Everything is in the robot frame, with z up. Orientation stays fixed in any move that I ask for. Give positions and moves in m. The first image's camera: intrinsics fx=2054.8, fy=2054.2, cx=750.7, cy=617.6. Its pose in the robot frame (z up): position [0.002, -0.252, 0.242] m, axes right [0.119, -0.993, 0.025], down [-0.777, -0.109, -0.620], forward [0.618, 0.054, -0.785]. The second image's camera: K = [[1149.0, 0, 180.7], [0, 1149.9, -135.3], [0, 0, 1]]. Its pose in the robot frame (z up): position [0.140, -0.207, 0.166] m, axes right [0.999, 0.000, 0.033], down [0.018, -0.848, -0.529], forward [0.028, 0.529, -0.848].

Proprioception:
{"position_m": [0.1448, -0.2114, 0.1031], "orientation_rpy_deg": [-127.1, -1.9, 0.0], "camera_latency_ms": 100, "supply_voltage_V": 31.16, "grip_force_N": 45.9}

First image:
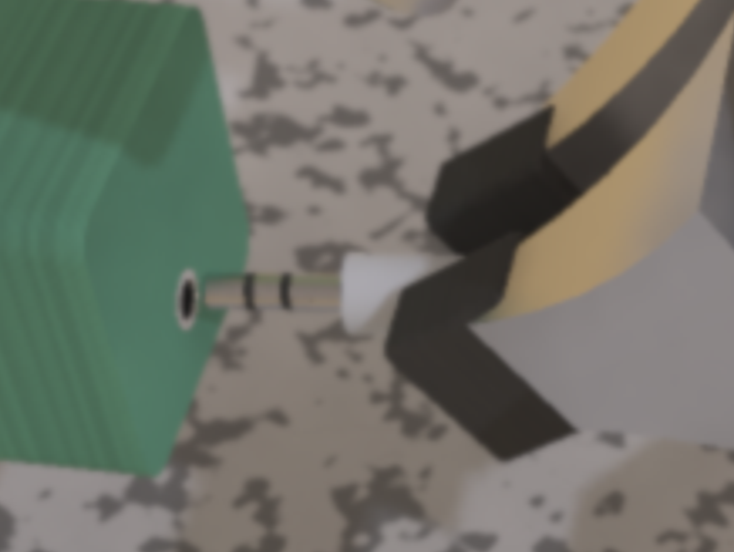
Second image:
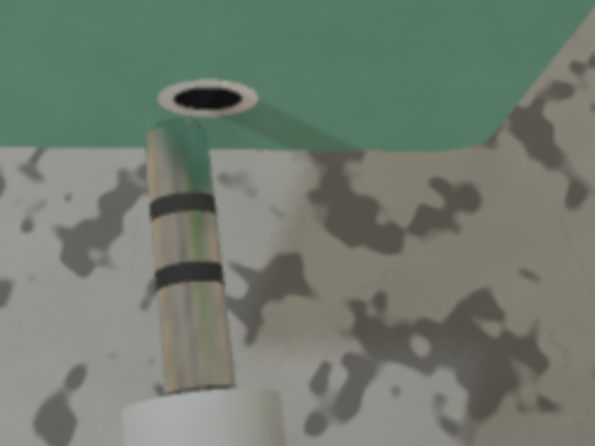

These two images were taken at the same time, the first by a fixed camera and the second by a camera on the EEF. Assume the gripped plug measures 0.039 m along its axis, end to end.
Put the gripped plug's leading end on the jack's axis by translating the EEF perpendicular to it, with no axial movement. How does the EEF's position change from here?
[0.0020, 0.0000, -0.0036]

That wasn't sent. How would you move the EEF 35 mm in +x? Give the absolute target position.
[0.1798, -0.2114, 0.1031]

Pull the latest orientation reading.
[-127.1, -1.9, 0.0]
